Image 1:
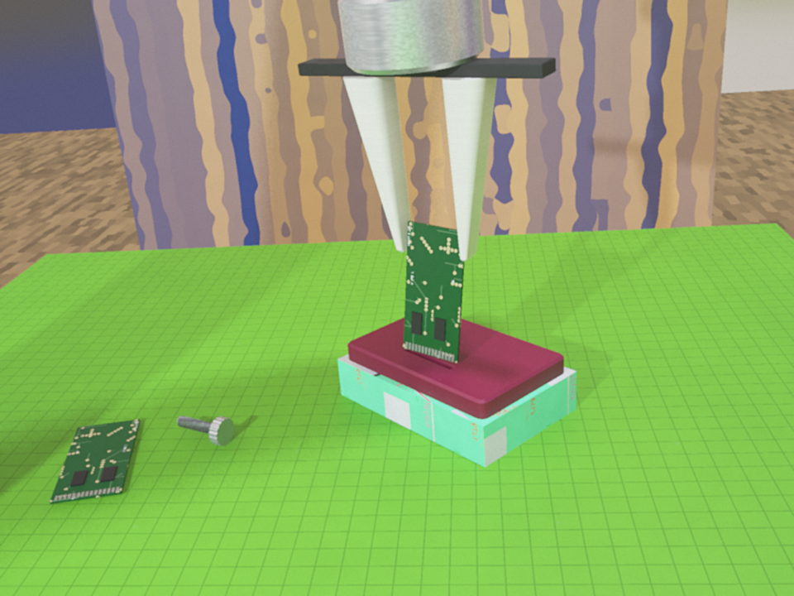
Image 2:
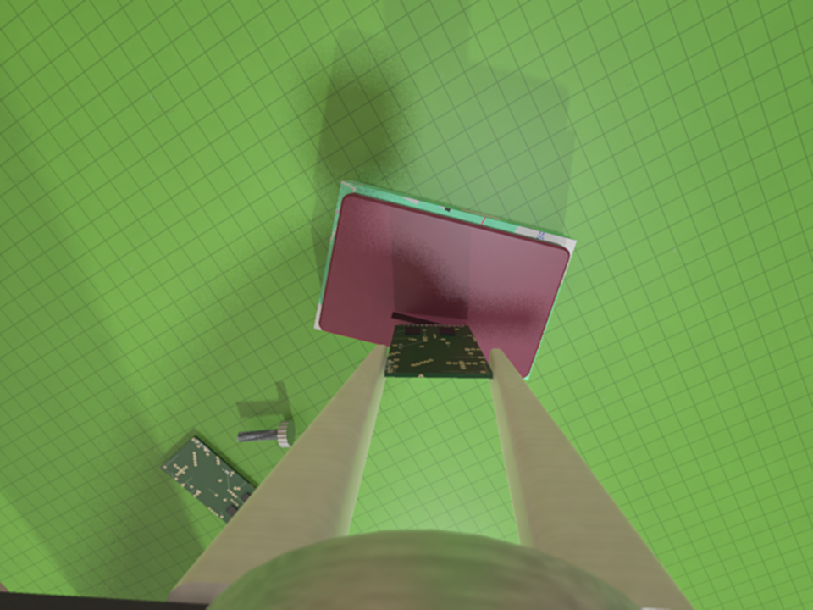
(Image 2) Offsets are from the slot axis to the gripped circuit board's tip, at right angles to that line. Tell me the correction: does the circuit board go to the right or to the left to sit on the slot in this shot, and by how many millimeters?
To the left, 1.4 millimeters

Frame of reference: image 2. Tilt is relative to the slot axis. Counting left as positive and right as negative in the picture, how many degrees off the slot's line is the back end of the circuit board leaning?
-2°

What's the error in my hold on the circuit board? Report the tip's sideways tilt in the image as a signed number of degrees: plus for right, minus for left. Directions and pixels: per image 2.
-2°

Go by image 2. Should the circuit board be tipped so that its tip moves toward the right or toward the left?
Its tip should move toward the right.

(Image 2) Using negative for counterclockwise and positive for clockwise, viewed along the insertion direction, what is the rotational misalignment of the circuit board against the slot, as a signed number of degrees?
-13°

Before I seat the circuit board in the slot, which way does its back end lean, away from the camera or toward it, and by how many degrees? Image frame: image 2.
Toward the camera, by 7 degrees.
